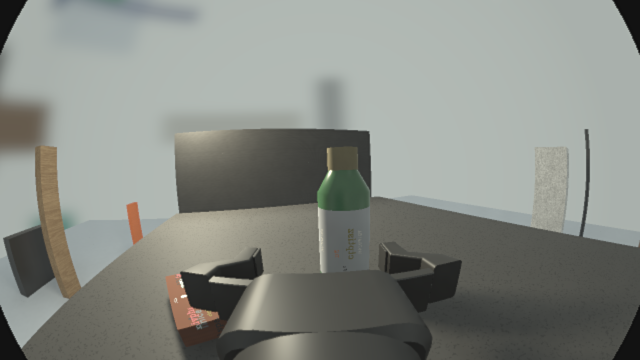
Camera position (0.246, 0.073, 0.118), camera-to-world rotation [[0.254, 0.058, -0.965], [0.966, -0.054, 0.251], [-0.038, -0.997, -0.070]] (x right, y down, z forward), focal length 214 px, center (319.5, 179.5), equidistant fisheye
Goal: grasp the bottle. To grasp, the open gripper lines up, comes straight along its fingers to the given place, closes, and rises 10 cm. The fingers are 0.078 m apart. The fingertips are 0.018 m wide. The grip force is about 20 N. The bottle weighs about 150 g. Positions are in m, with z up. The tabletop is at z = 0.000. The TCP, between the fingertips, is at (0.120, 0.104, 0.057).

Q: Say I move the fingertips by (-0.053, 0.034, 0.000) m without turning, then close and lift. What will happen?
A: It's held firmly, and lifts cleanly.

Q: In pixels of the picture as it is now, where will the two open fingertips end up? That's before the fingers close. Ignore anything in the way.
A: (299, 232) and (382, 228)

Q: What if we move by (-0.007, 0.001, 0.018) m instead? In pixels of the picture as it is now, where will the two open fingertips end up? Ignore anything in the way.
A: (261, 232) and (376, 227)

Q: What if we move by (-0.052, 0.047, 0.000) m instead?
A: (313, 231) and (393, 226)

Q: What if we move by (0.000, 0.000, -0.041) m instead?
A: (269, 307) and (375, 303)

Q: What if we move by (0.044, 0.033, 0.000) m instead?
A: (329, 287) and (460, 266)
